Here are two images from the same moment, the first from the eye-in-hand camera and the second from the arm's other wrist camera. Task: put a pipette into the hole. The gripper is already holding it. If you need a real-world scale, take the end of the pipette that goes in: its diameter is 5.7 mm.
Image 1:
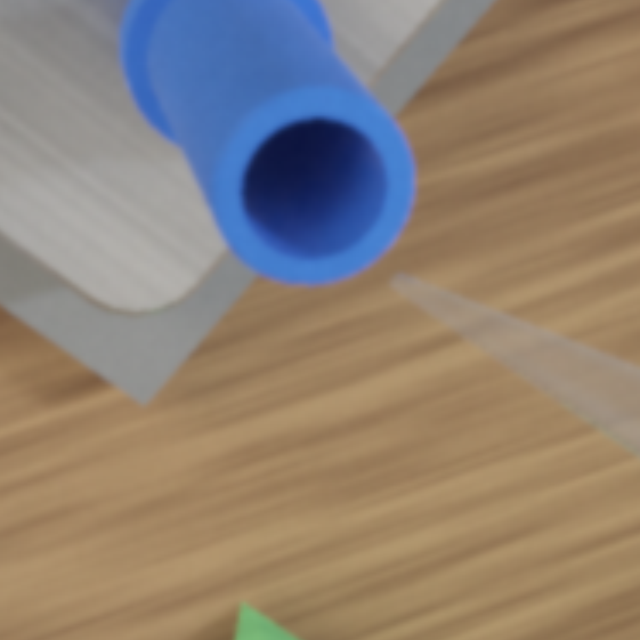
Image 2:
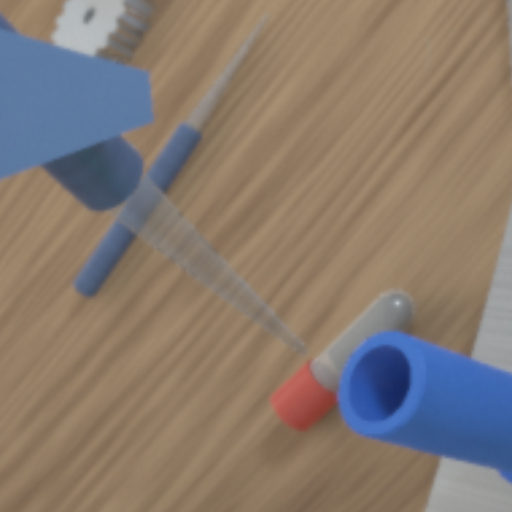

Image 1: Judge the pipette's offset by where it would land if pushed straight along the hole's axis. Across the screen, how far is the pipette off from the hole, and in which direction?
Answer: 2 mm to the right
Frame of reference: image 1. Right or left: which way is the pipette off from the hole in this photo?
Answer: It's off to the right.
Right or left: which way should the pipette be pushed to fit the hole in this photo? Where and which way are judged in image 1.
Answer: It should be pushed to the left.
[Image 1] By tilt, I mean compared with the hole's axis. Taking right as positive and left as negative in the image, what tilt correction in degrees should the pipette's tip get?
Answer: 16°
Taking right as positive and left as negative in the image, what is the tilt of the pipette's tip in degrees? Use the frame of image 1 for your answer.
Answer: -16°
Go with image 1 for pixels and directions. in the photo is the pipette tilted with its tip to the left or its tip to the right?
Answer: left
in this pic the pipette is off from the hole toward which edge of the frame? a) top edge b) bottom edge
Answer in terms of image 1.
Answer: b
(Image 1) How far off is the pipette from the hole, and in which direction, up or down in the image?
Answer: 1 mm down
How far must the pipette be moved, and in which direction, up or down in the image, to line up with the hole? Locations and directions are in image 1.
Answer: 1 mm up
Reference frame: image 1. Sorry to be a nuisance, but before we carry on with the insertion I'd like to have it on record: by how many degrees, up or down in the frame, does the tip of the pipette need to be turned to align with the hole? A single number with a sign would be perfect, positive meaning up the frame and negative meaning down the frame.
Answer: +3°
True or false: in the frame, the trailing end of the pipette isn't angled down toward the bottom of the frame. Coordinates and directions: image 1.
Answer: True
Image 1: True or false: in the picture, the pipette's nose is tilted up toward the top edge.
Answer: False
